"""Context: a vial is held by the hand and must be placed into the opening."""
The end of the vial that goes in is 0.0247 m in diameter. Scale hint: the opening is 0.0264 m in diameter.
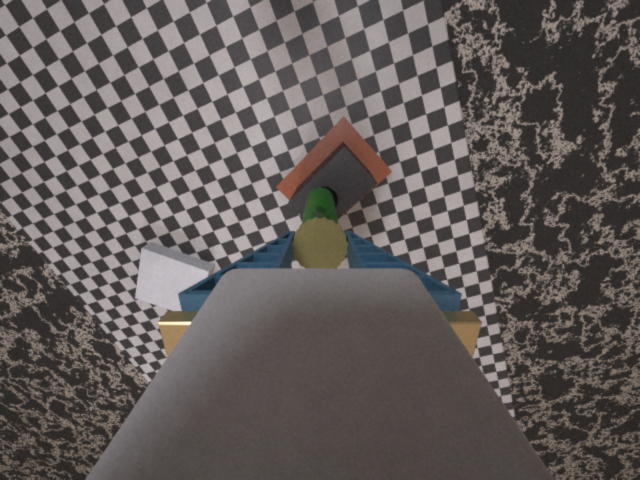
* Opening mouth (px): x=324, y=200
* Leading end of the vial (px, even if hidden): x=320, y=200
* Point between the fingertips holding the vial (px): x=319, y=235
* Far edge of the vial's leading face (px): x=317, y=212
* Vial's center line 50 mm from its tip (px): x=320, y=216
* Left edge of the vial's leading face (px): x=308, y=198
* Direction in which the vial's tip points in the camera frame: [0.00, -0.37, 0.93]

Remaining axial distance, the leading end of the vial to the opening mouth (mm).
Unclear at this size: probably 0 to 26 mm. A closer look would help.
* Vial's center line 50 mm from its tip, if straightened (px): x=316, y=218
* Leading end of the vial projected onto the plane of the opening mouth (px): x=320, y=197

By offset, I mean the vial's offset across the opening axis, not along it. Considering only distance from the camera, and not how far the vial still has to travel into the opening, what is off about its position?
It is too close to the camera

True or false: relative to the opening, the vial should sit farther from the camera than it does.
True

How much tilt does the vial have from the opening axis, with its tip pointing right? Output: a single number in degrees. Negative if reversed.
-3

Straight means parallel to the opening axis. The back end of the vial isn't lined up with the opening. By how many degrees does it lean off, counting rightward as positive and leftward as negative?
+3°

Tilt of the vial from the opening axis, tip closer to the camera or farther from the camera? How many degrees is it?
Farther, 2 deg

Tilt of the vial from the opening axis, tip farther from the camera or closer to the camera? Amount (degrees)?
Farther, 2 deg
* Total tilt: 4 deg
